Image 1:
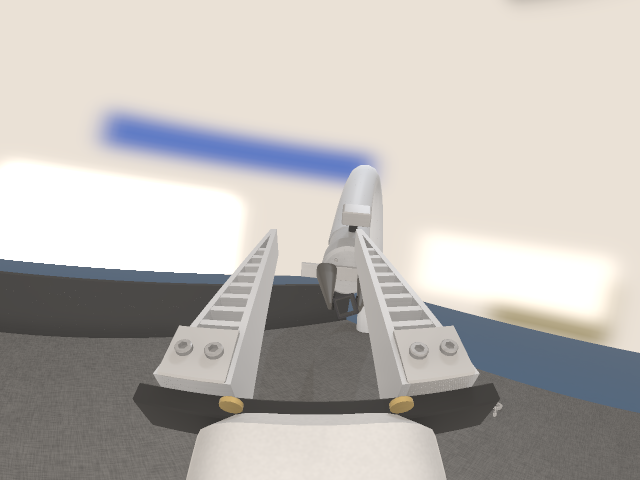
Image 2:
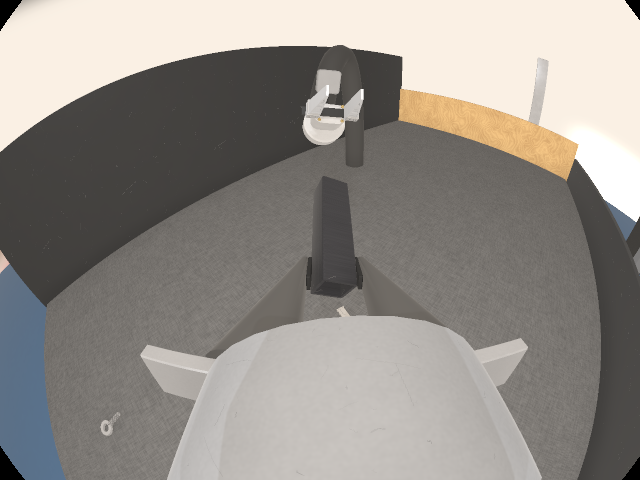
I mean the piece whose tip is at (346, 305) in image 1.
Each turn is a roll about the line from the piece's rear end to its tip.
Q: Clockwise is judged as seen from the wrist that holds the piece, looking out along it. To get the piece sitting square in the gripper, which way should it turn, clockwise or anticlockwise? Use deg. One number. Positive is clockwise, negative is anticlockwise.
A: -22
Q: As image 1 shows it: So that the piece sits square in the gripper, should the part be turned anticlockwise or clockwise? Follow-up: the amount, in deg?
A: 22° clockwise
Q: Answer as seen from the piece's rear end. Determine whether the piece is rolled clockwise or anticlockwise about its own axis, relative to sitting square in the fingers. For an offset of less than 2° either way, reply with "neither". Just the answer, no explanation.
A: clockwise
